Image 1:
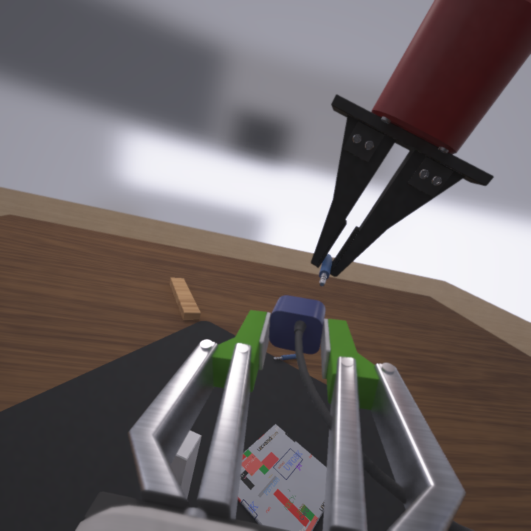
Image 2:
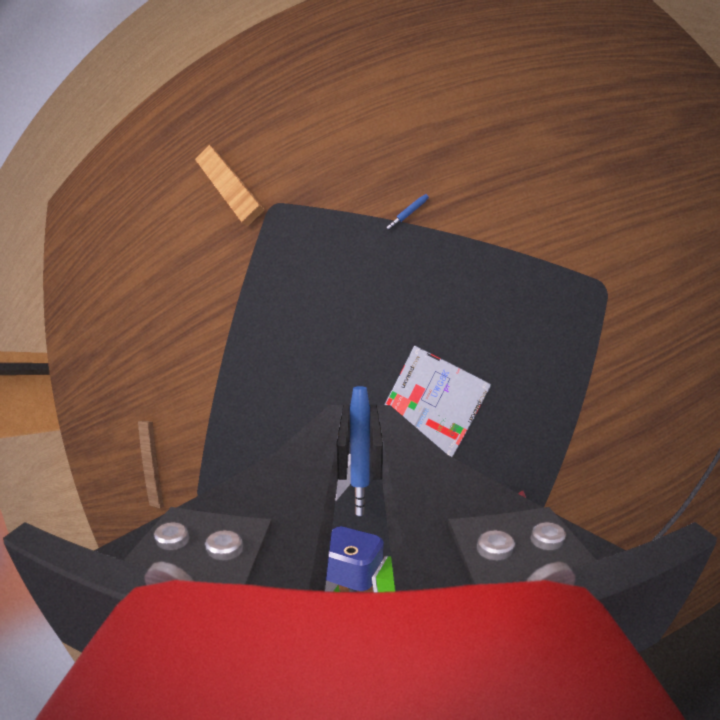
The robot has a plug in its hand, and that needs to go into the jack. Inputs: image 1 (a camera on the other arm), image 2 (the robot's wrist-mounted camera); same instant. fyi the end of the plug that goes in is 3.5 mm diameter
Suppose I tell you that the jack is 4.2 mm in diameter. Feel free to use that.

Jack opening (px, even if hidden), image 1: [306, 307]
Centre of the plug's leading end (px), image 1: [321, 284]
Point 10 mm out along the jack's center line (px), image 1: [308, 298]
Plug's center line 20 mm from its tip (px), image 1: [324, 271]
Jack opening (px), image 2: [351, 550]
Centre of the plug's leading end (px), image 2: [360, 514]
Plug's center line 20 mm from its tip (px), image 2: [360, 468]
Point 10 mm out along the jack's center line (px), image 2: [350, 532]
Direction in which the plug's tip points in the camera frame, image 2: [0.00, 0.99, 0.16]
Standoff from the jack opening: 23.6 mm
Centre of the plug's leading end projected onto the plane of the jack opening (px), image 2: [360, 558]
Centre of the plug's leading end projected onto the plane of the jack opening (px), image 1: [317, 303]
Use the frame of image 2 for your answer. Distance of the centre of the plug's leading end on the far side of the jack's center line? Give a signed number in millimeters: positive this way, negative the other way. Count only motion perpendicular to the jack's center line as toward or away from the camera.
-5.6
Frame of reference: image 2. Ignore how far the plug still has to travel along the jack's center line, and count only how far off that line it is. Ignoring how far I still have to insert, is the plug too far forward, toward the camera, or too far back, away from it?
It's too far forward.
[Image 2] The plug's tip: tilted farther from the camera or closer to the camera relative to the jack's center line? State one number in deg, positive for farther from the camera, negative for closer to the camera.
0
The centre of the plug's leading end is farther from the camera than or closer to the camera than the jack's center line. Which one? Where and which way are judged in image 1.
Closer
